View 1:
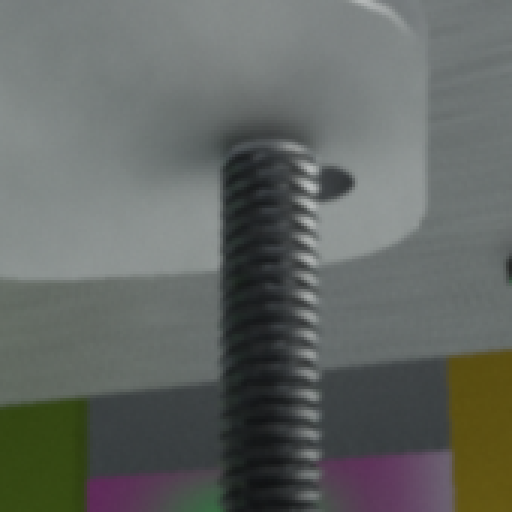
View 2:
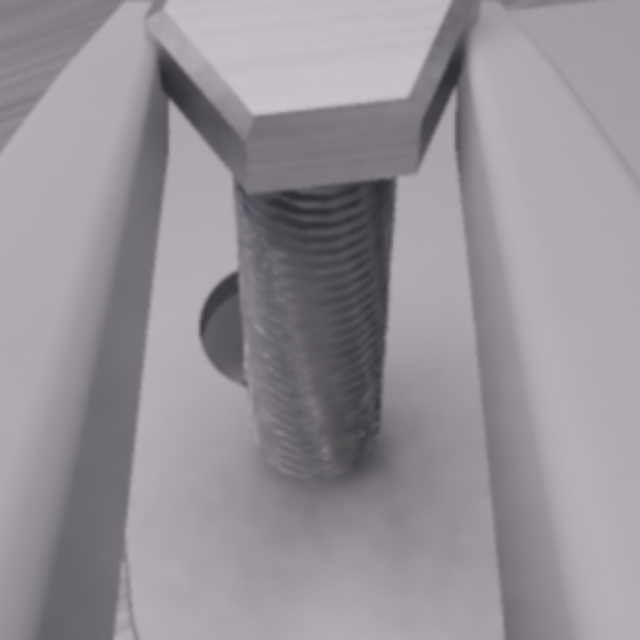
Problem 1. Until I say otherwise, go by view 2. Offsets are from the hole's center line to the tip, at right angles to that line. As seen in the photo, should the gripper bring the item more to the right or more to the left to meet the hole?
It should bring it more to the left.
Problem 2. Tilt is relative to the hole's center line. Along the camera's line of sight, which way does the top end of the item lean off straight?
Toward the camera
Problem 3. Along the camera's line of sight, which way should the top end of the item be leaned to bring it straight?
Away from the camera
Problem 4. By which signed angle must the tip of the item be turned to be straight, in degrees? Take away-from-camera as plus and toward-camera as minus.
-2°
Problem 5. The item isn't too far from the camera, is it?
No, it isn't.
